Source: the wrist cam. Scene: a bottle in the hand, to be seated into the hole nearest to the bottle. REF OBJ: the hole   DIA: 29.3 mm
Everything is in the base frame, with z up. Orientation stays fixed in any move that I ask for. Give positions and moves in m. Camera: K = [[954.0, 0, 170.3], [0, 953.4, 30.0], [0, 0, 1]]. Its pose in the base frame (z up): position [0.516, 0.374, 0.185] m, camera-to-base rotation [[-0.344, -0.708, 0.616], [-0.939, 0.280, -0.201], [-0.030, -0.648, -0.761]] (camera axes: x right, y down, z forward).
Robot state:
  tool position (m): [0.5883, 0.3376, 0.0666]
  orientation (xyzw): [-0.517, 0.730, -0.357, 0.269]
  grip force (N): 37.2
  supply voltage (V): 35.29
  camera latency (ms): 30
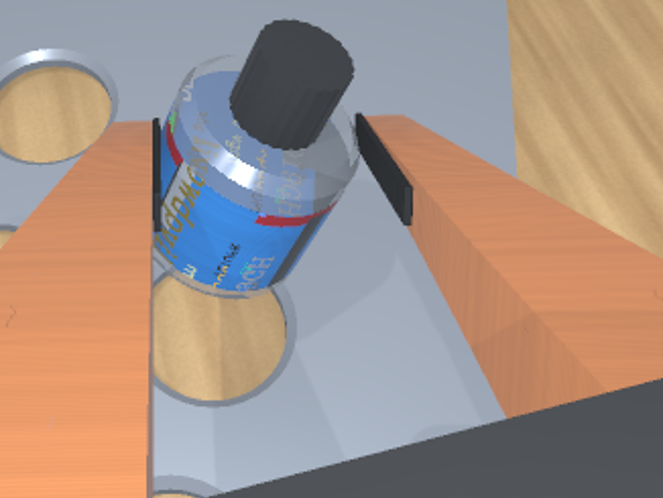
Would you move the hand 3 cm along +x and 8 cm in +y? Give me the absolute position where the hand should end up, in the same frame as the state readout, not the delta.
[0.6183, 0.4176, 0.0666]
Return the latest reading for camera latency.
30 ms
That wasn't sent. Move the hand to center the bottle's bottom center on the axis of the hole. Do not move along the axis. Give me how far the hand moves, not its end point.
[0.0012, -0.0004, 0.0000]
